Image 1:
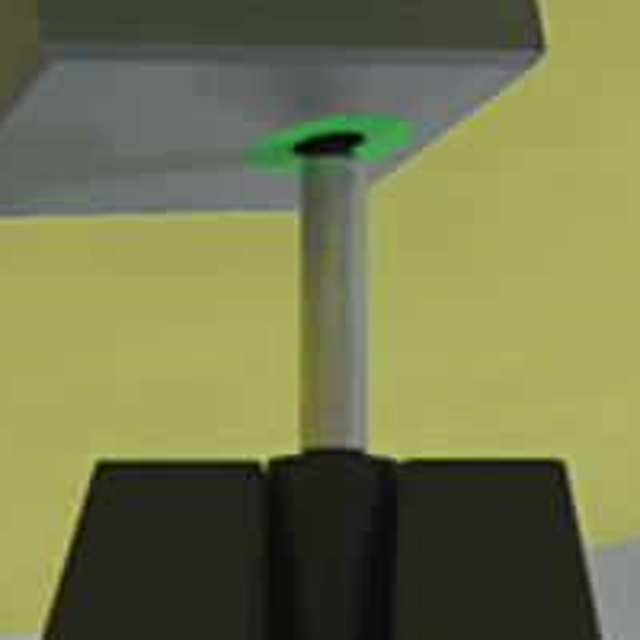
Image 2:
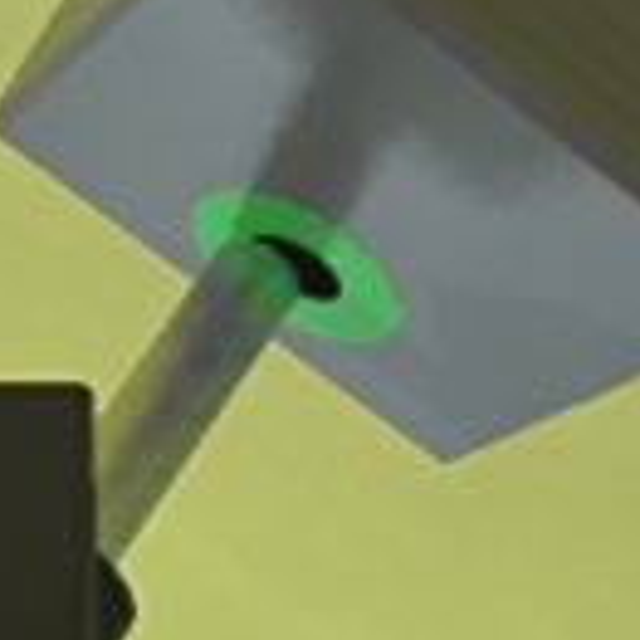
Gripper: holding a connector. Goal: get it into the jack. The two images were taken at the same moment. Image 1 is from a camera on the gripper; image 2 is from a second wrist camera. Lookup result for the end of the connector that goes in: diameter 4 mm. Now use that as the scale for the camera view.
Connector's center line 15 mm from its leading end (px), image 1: [333, 410]
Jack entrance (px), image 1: [328, 143]
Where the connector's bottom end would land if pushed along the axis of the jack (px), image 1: [333, 149]
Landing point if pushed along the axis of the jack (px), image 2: [268, 257]
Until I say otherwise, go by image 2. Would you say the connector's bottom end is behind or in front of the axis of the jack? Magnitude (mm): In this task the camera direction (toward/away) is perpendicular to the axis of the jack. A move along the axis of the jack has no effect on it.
Behind, 0.6 mm
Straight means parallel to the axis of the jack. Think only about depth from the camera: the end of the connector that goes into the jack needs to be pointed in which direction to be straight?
Toward the camera
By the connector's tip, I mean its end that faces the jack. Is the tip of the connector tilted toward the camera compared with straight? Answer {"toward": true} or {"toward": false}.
{"toward": false}
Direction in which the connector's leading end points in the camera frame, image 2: [0.47, -0.74, 0.48]
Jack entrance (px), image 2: [295, 267]
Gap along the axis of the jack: 0.4 mm
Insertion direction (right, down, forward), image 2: [0.46, -0.83, 0.32]
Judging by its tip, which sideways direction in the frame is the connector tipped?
Right
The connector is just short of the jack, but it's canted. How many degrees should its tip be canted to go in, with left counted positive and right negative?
+3°
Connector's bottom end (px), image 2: [264, 265]
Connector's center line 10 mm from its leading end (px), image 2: [149, 431]
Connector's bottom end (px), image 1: [334, 155]
